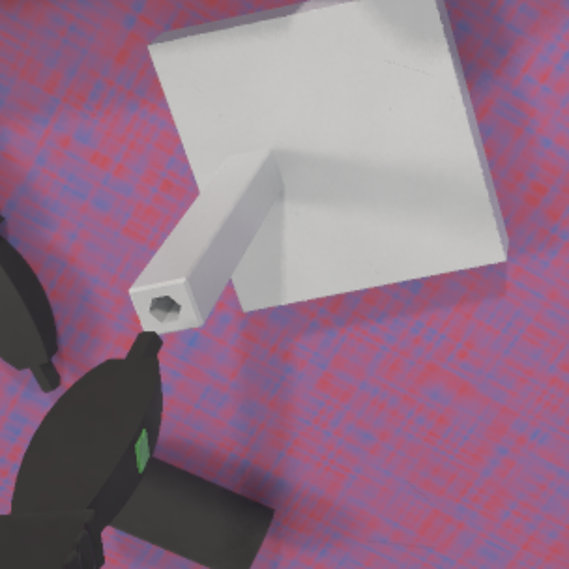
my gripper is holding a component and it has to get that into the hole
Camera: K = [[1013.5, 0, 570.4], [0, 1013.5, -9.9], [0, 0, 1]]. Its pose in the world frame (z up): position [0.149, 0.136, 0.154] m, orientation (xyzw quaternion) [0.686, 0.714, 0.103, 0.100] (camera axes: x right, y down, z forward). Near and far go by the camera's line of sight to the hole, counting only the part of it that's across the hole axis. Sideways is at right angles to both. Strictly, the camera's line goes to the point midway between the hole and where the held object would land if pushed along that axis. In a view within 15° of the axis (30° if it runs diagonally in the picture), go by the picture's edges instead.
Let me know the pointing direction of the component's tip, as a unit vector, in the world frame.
[0.02, -0.08, -1.00]
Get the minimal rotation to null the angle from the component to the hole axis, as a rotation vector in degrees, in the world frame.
[5, 1, 0]
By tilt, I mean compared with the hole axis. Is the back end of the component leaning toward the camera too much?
Yes
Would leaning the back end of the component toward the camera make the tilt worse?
Yes
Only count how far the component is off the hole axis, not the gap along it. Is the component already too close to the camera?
No
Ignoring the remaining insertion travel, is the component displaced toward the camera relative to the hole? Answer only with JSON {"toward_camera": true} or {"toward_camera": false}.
{"toward_camera": false}
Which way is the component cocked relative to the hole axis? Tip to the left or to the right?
Left
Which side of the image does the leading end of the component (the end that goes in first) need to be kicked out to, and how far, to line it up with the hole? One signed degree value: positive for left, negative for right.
-3°
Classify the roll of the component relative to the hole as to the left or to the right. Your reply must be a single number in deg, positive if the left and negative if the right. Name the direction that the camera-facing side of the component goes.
-13
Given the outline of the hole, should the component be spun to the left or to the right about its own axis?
Left
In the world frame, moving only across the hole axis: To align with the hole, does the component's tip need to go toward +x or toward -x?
-x
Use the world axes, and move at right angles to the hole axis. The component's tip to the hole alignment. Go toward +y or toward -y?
+y
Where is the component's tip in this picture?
[150, 340]
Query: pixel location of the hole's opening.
[165, 309]
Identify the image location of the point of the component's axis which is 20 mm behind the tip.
[89, 455]
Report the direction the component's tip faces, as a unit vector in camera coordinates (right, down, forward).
[-0.08, -0.27, 0.96]
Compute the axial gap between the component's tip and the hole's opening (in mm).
2.8 mm
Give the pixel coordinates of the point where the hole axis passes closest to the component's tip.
[156, 322]
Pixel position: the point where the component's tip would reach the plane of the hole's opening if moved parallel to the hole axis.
[158, 326]
